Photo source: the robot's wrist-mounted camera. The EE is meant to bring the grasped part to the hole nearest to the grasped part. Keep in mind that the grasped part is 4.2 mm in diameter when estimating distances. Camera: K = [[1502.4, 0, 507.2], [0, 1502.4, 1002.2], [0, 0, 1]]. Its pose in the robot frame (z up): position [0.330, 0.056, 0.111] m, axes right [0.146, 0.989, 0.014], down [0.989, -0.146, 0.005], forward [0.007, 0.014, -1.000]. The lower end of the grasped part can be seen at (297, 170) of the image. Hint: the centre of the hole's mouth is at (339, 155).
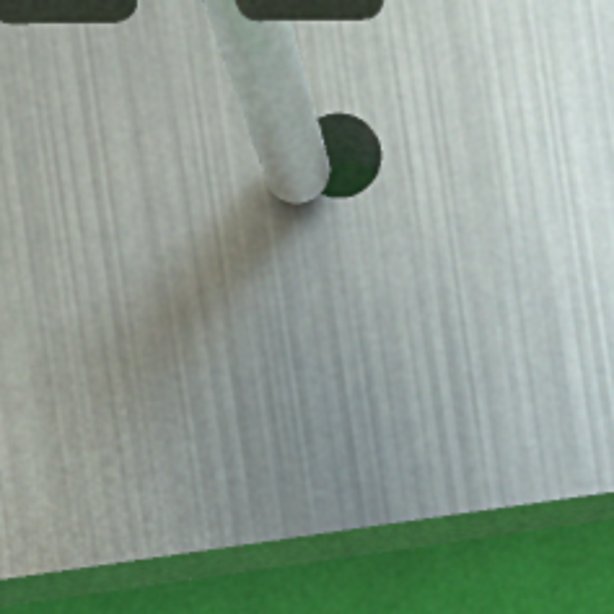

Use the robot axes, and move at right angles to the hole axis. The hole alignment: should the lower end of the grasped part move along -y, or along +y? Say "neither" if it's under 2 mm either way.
+y
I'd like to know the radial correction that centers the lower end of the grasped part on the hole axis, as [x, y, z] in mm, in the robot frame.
[-1.2, 2.8, 0.0]
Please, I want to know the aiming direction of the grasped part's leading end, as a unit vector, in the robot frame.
[0.01, 0.04, -1.00]
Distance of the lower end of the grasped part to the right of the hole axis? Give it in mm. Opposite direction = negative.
-2.8
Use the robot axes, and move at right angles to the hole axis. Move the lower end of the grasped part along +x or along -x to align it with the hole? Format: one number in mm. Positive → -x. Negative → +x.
1.2
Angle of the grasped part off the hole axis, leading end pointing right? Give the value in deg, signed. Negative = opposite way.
3
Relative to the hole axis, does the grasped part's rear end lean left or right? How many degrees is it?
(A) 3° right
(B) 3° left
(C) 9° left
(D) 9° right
B
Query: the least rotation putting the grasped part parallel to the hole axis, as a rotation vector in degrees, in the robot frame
[-3, 0, 0]
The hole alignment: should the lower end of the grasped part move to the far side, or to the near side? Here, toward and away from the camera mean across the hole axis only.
Far side
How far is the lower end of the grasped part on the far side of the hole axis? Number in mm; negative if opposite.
-1.0
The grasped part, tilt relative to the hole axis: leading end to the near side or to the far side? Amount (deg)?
1° to the near side
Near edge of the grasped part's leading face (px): (303, 202)
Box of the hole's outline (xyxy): [296, 113, 381, 198]
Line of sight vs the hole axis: 29°
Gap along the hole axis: 1.1 mm
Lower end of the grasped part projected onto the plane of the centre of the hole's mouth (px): (299, 179)
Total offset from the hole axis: 3.0 mm
